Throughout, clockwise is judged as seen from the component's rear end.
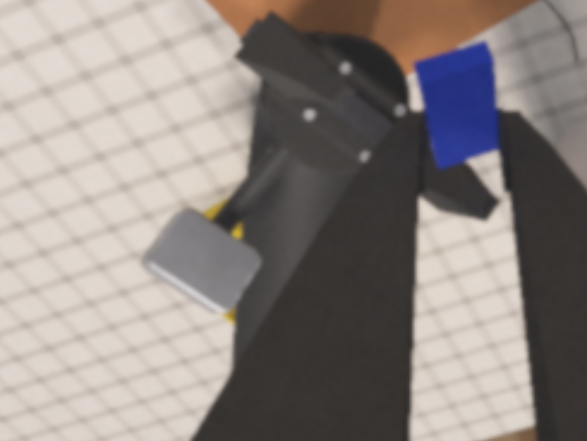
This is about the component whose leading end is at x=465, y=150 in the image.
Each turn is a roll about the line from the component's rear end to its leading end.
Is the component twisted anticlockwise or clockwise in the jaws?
Anticlockwise
